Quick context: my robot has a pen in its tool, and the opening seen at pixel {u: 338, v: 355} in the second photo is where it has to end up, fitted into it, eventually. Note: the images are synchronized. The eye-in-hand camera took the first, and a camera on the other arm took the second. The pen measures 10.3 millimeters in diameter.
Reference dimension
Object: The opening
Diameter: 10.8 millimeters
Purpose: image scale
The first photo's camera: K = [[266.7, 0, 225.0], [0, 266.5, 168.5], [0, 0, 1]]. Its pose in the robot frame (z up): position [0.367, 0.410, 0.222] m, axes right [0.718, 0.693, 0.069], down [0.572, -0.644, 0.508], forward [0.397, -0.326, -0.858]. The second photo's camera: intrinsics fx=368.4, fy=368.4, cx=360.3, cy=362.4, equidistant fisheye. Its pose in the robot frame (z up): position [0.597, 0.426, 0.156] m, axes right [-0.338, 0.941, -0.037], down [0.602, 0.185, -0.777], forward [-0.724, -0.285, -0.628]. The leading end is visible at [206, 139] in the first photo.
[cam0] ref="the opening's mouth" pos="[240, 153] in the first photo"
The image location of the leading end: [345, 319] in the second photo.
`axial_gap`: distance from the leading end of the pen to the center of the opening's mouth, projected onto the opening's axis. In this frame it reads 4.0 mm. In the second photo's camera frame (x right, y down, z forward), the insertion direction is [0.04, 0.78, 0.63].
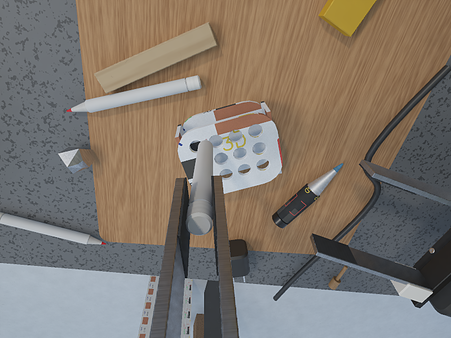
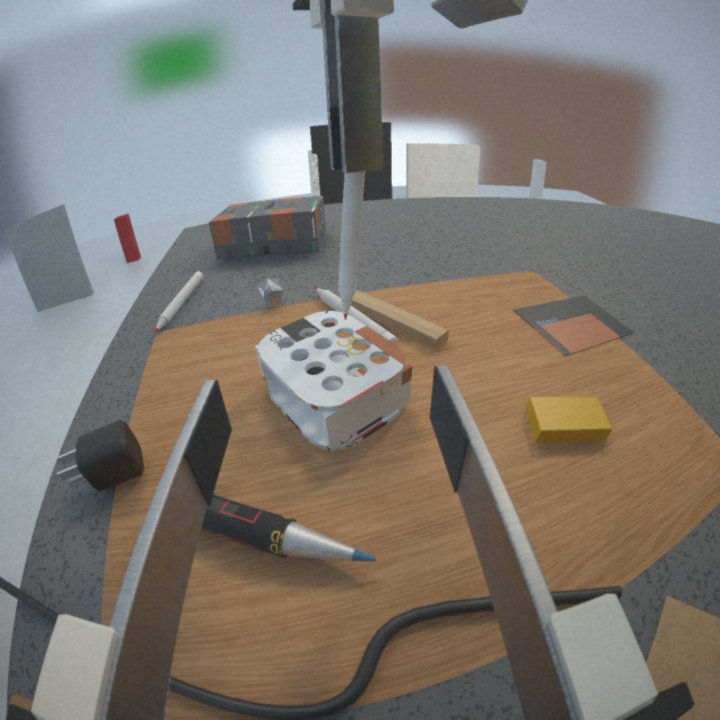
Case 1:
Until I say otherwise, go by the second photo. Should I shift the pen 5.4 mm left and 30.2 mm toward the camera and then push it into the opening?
No. Swing the pen's tail end 7 deg left and 4 deg toward the camera, pivoting on its leading end. Then make that move, and push it straight in.
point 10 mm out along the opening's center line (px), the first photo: [242, 159]
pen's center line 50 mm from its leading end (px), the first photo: [204, 164]
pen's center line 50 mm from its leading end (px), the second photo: [350, 239]
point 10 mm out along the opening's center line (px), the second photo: [337, 340]
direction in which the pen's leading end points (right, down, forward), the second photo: [-0.07, 0.82, 0.56]
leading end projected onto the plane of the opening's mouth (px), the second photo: [345, 325]
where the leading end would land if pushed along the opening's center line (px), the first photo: [206, 137]
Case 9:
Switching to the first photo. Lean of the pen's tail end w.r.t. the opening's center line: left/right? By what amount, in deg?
left, 1 deg
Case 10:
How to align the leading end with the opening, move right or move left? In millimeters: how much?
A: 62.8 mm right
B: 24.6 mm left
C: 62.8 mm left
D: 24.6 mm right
D
